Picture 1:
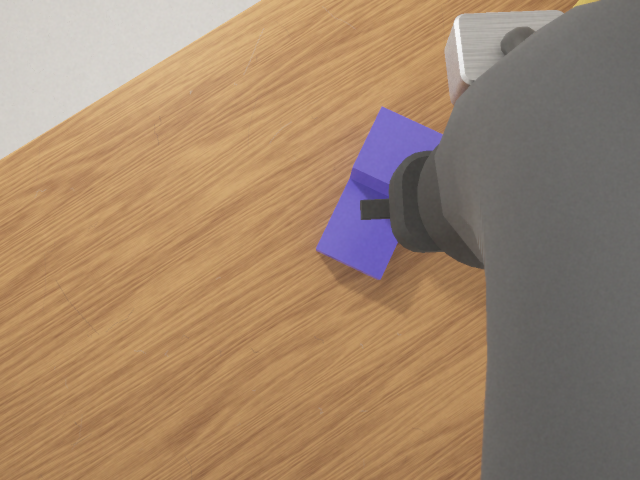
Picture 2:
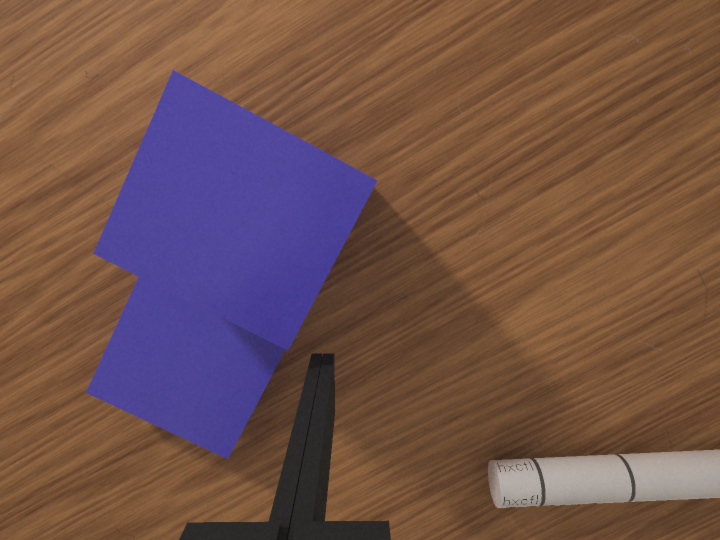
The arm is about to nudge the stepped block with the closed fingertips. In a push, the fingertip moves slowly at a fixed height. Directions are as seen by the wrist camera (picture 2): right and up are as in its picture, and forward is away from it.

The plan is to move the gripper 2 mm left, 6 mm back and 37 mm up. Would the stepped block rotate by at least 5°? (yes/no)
yes
